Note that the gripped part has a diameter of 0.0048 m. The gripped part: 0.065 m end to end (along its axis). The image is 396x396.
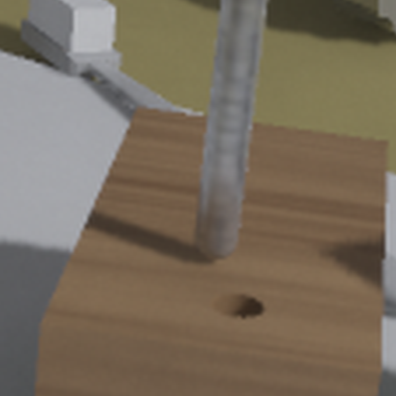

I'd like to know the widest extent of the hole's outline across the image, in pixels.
55 px
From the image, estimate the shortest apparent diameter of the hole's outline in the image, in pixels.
24 px
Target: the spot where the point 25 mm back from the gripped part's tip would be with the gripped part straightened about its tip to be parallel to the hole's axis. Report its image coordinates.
(239, 41)
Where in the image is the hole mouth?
(237, 305)
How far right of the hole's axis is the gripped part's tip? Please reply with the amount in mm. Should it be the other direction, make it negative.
-3.2
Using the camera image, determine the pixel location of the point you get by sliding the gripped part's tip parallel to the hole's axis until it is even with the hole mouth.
(212, 262)
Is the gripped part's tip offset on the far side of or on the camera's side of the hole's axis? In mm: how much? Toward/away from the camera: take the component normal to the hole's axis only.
far side, 10.3 mm
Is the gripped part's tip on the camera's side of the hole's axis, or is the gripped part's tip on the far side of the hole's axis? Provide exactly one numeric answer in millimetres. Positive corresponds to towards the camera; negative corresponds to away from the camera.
-10.3
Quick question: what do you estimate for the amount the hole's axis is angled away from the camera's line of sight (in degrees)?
65°
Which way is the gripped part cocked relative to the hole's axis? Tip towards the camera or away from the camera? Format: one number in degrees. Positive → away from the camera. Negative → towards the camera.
0
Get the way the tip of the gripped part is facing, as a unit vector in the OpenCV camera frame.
[-0.11, 0.91, 0.39]
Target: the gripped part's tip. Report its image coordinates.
(213, 257)
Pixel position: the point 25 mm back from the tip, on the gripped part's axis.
(239, 41)
